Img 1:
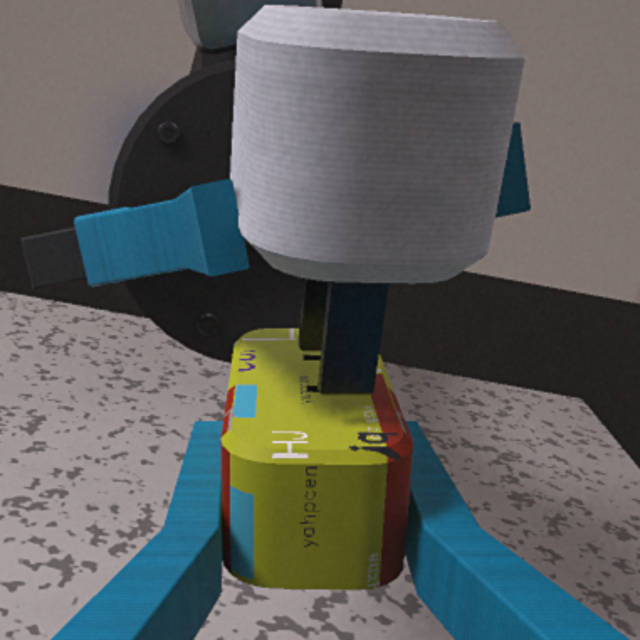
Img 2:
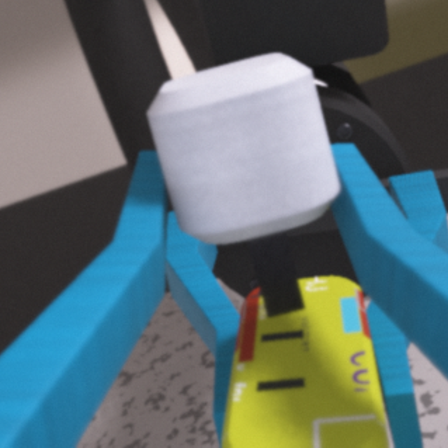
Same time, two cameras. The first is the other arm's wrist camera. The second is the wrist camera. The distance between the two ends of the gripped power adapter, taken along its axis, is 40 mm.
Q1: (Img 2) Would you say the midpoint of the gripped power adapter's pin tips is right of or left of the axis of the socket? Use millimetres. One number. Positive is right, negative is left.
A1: +2.1
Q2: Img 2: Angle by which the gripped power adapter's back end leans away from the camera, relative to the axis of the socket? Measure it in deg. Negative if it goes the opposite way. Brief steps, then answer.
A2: If it were straight, the gripped power adapter would be seen about 61° from end-on
It's seen about 67° from end-on
Its back end leans 67 - 61 = 6° away from the camera, so its tip points toward the camera
=> +6
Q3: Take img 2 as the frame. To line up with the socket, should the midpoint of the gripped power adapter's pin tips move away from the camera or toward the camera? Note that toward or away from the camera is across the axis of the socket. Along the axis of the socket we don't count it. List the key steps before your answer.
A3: Img 2: tip at (281, 297), socket at (281, 358)
Img 1: tip at (333, 370), socket at (330, 372)
Let g be the gap along the axis, d the offset away from img 2's camera, and s the offset to the right in img 2
s ≈ 2.1 mm
In img 2 it looks 9.6 mm out along the axis: 0.84 g + 0.55 d - 0.01 s = 9.6
In img 1 it looks 0.3 mm out along the axis: 0.94 g - 0.33 d - 0.07 s = 0.3
Solving: g = 4.3 mm, d = 10.9 mm
=> toward
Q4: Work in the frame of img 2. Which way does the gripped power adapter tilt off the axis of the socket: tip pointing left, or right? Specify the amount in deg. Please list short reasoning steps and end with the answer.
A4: Tip at (281, 297)
30 mm back along its center line: (237, 128)
If it were straight, that would be at (247, 129)
The difference has a component of 9.0 px left
At about 6.16 px/mm, that's 9.0 / 6.16 = 1.5 mm
Its back end leans asin(1.5 / 30) = 3° that way, so its tip points right
=> right, 3°
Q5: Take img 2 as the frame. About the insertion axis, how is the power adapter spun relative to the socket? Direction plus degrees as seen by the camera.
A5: CCW 9°
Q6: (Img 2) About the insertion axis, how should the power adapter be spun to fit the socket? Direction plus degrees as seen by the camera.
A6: CW 9°
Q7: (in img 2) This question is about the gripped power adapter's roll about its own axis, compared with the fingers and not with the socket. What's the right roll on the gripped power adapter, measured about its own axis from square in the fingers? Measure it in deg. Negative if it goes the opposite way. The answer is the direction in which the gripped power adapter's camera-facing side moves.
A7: -1
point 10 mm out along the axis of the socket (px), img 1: (333, 301)
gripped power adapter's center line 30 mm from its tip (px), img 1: (362, 113)
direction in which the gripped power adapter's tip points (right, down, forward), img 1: [-0.06, 0.90, 0.43]
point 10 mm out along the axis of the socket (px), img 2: (269, 301)
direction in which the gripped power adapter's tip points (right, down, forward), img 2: [0.26, 0.96, 0.11]
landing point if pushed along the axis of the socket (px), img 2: (286, 319)
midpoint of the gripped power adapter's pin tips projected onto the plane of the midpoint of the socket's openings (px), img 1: (331, 403)
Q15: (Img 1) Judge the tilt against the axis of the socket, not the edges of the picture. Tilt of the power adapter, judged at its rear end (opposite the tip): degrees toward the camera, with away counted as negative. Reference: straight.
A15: 5°
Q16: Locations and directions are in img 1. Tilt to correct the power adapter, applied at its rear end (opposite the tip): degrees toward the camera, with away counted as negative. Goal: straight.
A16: -5°
